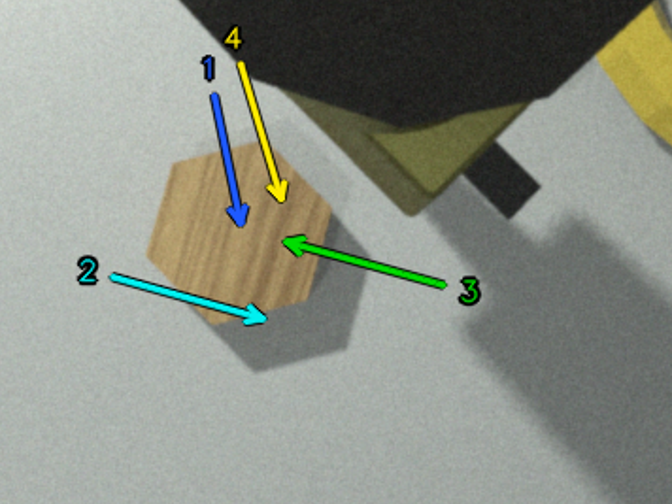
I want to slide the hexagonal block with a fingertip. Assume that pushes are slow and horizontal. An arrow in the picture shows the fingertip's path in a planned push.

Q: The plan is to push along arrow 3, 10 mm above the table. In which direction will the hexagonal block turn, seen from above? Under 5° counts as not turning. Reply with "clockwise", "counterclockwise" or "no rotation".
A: no rotation
